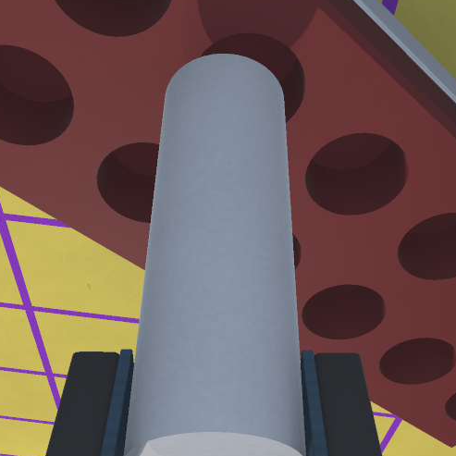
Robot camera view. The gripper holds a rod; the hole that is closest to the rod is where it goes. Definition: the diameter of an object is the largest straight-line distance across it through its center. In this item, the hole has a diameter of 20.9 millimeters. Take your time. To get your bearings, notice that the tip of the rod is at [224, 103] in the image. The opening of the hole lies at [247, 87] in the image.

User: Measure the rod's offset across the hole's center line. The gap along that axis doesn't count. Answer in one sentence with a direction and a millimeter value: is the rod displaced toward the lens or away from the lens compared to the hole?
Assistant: It is displaced 1 mm toward the lens.

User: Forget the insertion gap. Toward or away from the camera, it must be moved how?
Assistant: Away from the camera

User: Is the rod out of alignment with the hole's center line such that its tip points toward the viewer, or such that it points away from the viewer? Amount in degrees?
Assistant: 9° toward

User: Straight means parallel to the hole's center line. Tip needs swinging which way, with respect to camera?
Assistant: Away from the camera.

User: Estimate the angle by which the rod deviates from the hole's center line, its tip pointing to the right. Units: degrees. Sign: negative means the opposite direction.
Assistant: 0
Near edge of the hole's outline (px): [248, 33]
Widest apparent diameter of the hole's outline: 115 px
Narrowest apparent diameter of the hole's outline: 102 px
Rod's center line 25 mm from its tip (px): [221, 213]
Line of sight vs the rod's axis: 40°
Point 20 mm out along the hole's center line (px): [249, 151]
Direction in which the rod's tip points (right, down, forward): [0.00, -0.78, 0.62]
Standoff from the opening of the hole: 7 mm
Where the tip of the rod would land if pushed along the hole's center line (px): [225, 83]
